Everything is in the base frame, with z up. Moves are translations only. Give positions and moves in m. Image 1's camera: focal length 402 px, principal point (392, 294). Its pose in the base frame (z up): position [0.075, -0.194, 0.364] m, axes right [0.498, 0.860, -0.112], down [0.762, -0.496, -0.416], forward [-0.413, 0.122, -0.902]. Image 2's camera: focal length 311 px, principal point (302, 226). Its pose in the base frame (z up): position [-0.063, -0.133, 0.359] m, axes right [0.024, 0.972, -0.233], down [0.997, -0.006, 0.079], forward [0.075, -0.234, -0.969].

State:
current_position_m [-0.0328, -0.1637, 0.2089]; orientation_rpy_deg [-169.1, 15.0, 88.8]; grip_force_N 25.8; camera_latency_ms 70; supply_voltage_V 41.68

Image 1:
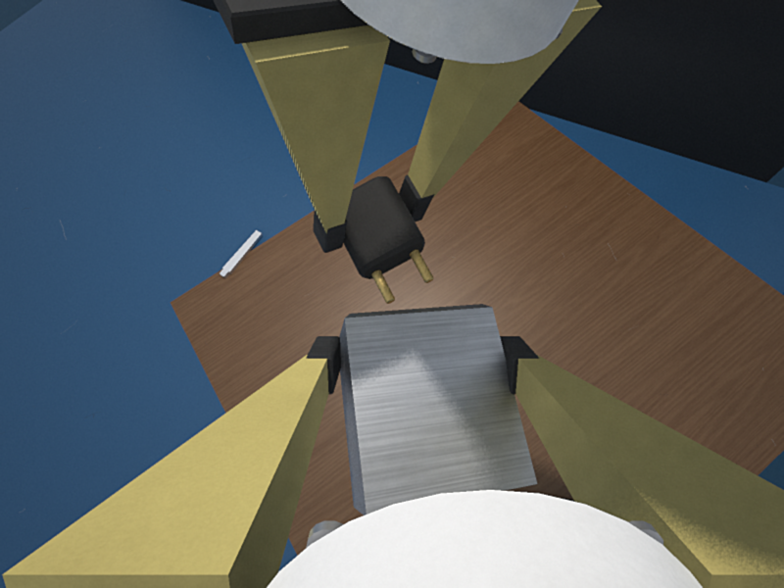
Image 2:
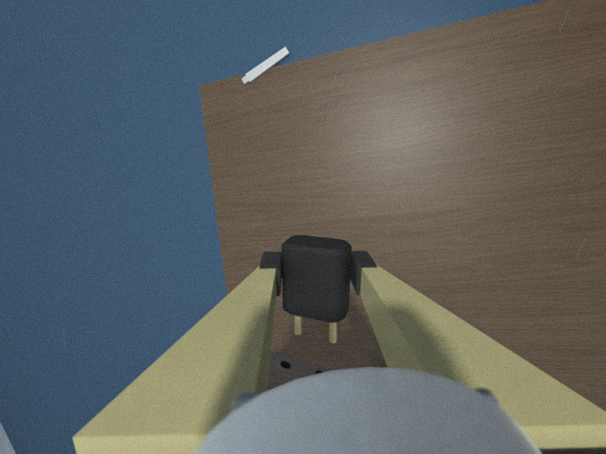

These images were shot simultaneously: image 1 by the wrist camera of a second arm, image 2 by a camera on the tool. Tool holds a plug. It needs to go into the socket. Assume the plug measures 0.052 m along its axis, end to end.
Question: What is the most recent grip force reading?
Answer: 25.8 N

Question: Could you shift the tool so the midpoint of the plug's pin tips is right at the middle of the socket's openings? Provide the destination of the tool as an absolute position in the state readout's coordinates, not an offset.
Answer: [-0.0167, -0.1696, 0.2124]

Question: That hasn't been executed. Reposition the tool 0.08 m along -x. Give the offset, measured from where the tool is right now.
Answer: [-0.0800, 0.0000, 0.0000]
